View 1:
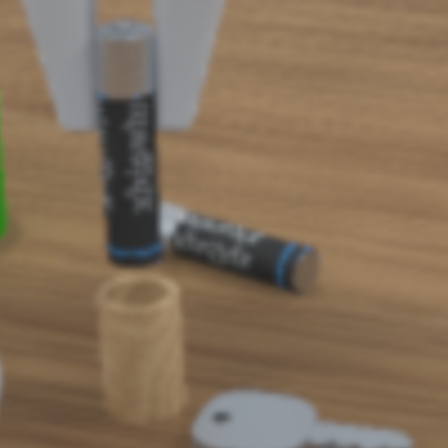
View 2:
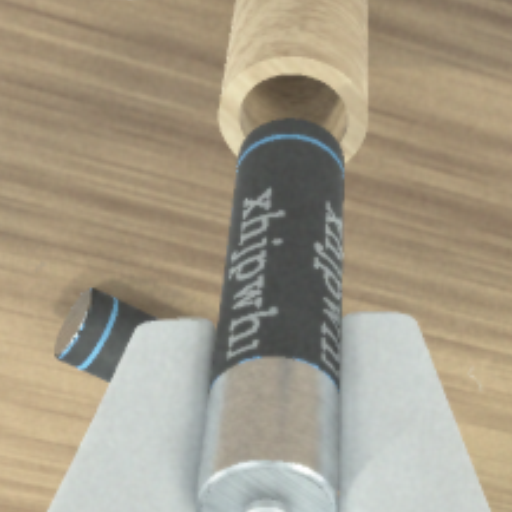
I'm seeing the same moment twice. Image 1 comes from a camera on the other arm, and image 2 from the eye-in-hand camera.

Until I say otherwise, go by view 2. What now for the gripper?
It's lined up and straight, so push it straight in.
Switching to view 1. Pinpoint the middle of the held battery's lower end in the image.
[135, 258]
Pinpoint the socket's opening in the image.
[138, 293]
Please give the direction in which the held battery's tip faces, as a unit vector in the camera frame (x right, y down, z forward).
[-0.06, 0.93, 0.36]
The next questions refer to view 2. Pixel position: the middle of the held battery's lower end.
[291, 159]
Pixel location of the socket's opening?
[293, 119]
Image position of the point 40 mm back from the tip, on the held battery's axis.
[270, 470]
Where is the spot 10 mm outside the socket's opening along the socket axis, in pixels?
[289, 177]
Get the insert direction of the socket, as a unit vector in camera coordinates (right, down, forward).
[-0.08, -0.61, 0.79]
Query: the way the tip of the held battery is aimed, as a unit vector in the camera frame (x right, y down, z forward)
[-0.08, -0.61, 0.79]
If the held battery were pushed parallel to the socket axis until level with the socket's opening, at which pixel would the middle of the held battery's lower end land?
[294, 119]
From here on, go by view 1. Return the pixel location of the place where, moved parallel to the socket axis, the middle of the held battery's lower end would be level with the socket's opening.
[137, 293]
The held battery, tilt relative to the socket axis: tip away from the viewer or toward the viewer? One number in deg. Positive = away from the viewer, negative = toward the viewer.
0
